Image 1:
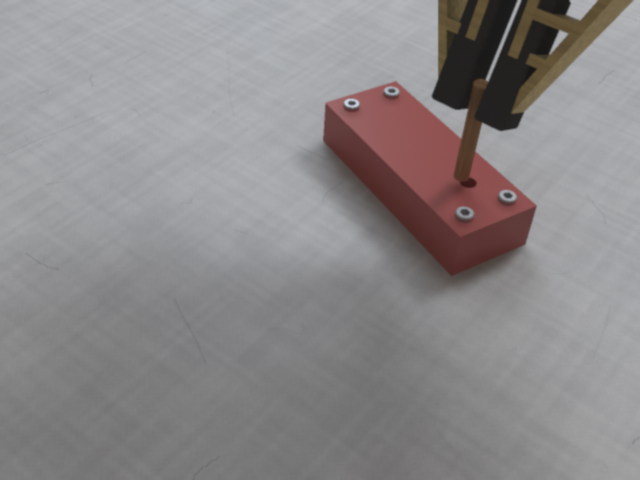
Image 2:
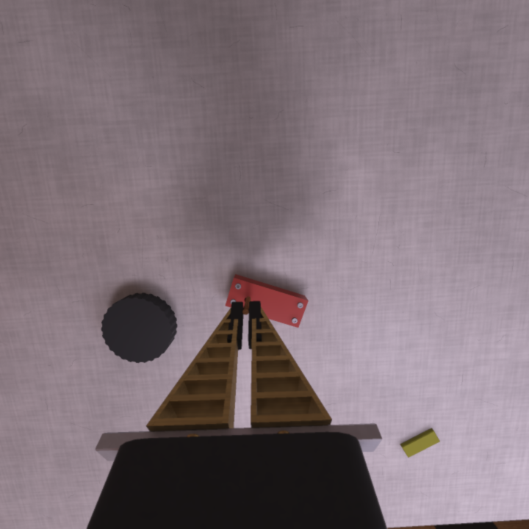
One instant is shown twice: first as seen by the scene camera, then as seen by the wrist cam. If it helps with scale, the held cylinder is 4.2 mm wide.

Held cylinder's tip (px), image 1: [461, 176]
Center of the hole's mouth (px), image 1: [468, 182]
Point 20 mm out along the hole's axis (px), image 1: [481, 120]
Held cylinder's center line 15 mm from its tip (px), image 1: [471, 130]
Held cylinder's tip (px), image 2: [248, 298]
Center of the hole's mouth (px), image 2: [246, 300]
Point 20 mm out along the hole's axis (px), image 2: [245, 309]
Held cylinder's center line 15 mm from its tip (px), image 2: [247, 305]
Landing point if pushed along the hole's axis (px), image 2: [248, 297]
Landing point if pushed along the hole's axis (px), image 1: [459, 183]
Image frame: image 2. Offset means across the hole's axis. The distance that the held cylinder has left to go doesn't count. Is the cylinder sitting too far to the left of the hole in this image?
No
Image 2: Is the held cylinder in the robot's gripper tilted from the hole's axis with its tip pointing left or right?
Right
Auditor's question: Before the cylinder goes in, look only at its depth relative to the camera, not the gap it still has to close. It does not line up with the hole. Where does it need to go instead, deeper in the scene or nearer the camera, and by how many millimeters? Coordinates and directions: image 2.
Deeper in the scene, 2 mm
